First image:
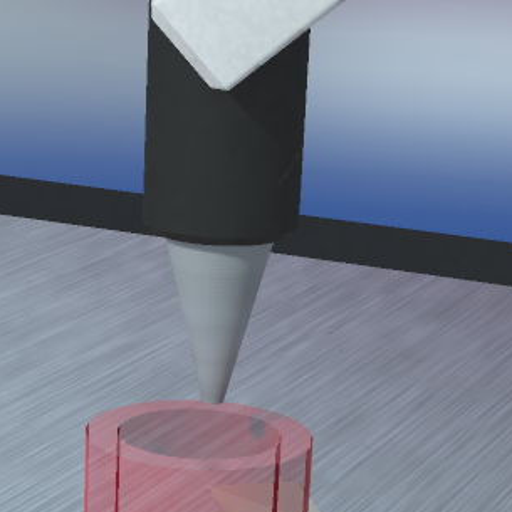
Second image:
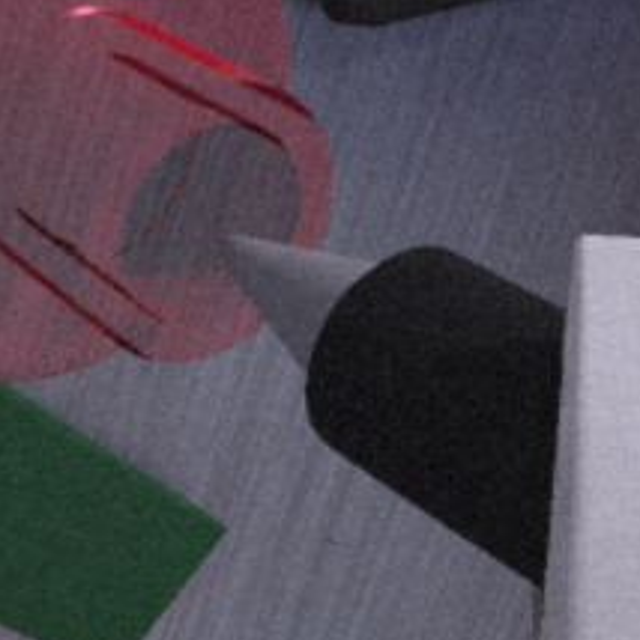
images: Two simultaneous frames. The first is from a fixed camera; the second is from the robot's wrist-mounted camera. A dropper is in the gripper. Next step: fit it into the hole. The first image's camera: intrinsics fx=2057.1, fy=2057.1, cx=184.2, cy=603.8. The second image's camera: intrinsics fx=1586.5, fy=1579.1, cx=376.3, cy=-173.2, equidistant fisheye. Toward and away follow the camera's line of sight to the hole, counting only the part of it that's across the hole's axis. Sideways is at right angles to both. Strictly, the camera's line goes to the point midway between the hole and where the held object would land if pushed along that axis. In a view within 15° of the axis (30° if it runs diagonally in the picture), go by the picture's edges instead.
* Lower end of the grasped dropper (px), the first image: x=212, y=401
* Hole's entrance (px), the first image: x=199, y=433
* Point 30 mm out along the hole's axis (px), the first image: x=212, y=145
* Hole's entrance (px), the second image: x=213, y=226
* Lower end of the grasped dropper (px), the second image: x=228, y=247
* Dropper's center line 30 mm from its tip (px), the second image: x=515, y=423
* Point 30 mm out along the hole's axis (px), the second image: x=489, y=393
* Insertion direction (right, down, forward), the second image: [-0.66, -0.19, 0.73]
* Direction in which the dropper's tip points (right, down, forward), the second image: [-0.66, -0.19, 0.73]
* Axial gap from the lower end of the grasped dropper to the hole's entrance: 4 mm
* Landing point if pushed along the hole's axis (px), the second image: x=200, y=230
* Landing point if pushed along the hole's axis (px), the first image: x=211, y=433
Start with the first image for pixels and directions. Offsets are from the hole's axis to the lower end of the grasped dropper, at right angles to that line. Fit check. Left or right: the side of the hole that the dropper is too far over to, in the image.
Right
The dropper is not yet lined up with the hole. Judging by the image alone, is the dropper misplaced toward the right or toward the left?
Toward the right
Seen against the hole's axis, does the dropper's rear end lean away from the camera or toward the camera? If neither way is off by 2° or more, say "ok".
ok
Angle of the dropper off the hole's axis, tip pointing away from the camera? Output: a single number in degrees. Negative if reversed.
0
